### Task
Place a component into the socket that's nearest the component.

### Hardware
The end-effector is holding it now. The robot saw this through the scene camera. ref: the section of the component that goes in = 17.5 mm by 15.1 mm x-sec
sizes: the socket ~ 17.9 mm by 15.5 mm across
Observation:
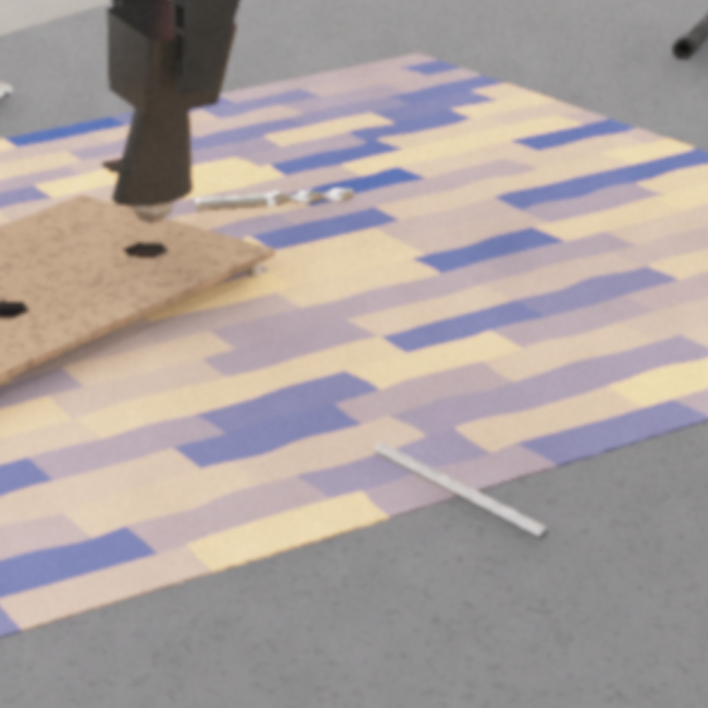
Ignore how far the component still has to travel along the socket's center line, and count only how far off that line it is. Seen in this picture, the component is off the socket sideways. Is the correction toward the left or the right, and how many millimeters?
Toward the left, 2 mm
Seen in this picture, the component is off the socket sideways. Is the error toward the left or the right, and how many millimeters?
Toward the right, 2 mm
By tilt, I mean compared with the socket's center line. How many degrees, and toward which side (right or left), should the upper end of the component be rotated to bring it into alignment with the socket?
6° to the left
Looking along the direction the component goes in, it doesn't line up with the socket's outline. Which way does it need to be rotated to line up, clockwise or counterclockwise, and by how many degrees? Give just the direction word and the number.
counterclockwise 15
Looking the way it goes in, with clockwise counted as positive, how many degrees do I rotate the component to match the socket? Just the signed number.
-15
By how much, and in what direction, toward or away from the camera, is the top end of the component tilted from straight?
7° toward the camera
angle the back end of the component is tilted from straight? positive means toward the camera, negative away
+7°
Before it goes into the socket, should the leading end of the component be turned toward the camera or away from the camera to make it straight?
toward
